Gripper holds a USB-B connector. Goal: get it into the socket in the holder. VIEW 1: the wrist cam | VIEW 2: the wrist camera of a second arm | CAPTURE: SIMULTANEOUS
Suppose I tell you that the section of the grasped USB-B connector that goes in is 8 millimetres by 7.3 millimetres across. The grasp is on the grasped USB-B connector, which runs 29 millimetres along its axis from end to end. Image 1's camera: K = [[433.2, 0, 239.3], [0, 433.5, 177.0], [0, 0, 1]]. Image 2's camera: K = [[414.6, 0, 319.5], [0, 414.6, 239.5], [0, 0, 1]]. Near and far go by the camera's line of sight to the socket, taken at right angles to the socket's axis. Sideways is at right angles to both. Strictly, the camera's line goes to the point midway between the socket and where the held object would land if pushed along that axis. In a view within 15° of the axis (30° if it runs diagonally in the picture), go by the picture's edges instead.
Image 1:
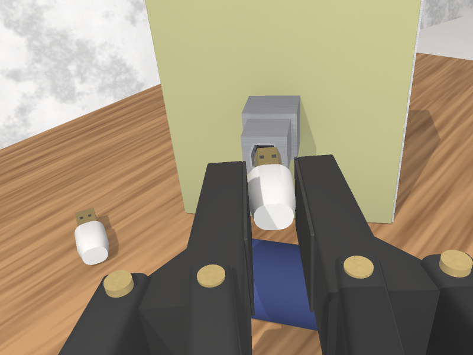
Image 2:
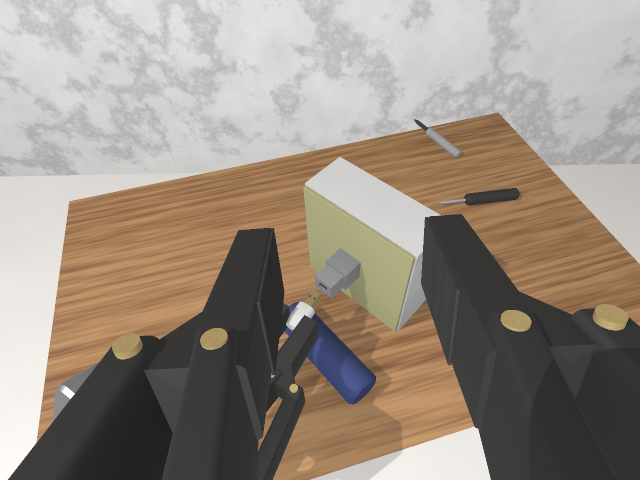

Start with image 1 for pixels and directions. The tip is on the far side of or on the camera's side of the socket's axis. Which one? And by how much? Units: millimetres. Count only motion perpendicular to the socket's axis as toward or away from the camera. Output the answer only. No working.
4.7 mm to the camera's side
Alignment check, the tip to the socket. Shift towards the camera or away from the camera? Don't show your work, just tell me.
away
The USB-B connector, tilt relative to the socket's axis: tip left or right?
left
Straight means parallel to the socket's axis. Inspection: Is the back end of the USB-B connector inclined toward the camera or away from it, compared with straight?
The back end is inclined 3° toward the camera.
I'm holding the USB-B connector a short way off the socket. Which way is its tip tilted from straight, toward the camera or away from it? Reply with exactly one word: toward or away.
away
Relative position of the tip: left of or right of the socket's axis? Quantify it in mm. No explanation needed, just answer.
1.0 mm right
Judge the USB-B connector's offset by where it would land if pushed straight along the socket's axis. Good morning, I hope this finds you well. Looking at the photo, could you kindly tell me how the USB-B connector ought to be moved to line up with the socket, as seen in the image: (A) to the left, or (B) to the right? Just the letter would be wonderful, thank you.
A
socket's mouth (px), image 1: [264, 156]
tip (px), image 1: [267, 157]
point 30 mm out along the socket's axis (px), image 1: [248, 212]
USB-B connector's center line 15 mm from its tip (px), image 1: [270, 185]
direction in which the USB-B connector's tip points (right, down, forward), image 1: [0.00, -0.53, 0.85]
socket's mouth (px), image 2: [323, 287]
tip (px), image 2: [317, 293]
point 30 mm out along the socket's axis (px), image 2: [292, 316]
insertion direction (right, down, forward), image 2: [0.68, -0.59, 0.43]
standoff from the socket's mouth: 8.2 mm
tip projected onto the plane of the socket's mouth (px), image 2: [325, 286]
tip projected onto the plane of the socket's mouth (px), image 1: [270, 144]
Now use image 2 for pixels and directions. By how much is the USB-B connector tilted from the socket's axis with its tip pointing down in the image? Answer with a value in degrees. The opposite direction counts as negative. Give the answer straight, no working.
-10
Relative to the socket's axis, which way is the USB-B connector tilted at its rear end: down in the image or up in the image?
down
